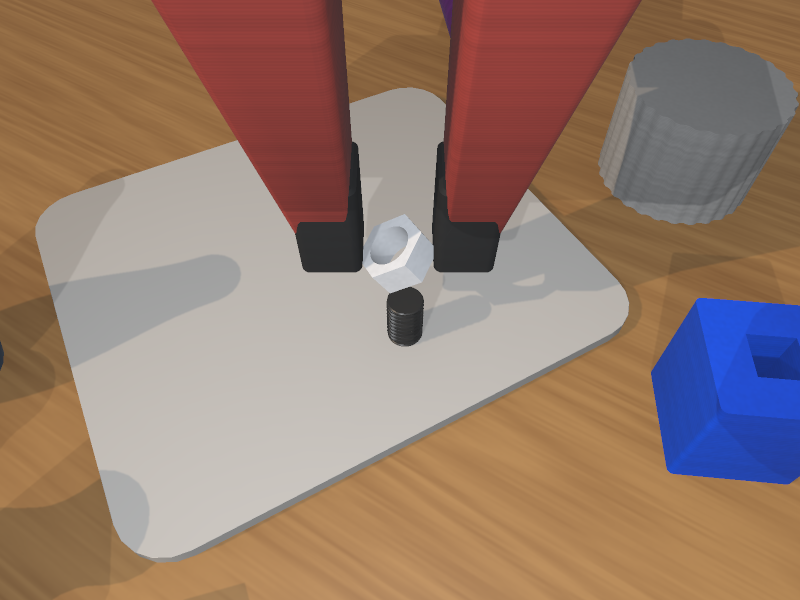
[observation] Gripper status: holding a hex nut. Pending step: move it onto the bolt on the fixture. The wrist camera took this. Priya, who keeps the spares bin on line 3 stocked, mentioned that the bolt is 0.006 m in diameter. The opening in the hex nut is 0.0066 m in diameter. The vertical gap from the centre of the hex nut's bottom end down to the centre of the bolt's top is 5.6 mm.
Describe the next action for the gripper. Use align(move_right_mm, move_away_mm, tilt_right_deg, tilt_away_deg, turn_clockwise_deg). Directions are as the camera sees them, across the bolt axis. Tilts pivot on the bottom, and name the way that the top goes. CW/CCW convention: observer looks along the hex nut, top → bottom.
align(-0.2, -2.8, 32, 4, 0)

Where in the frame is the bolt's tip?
[405, 299]

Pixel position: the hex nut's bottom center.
[406, 263]

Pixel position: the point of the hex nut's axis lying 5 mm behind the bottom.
[389, 245]

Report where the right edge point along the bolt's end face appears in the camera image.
[423, 300]

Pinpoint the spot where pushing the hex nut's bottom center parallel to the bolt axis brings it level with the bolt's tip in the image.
[406, 285]
